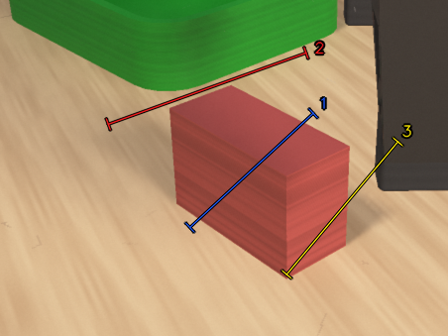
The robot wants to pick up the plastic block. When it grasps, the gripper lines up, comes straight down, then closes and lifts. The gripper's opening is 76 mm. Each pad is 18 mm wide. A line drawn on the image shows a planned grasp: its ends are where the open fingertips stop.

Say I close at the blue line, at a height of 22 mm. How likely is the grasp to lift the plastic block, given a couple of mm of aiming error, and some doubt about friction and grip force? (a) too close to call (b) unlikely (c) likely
c
